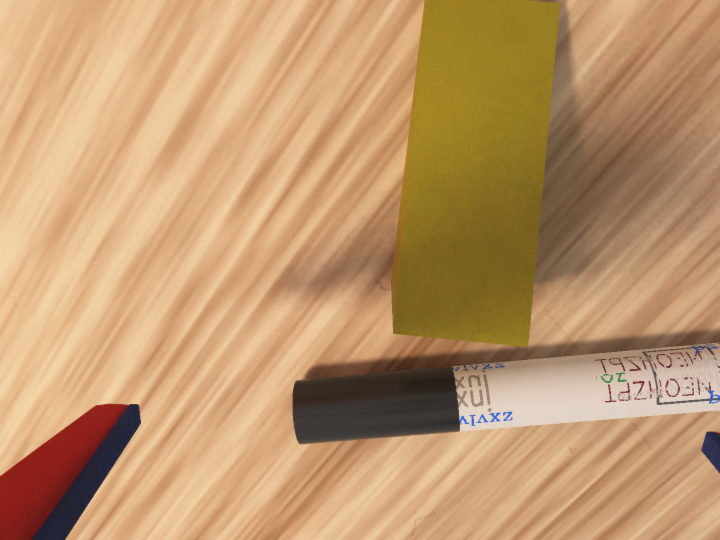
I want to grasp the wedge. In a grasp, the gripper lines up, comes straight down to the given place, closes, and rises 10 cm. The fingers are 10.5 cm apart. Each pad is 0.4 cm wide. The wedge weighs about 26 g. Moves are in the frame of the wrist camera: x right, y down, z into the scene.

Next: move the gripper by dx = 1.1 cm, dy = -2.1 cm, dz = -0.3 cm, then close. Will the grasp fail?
Yes.

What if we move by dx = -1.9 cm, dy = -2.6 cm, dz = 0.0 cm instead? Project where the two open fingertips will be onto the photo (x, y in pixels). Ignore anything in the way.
(39, 274) and (598, 298)

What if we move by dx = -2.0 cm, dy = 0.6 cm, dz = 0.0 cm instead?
(35, 446) and (594, 473)

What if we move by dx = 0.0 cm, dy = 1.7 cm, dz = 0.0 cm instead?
(141, 501) and (702, 529)

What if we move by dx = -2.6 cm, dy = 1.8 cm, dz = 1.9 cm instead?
(55, 473) and (531, 497)
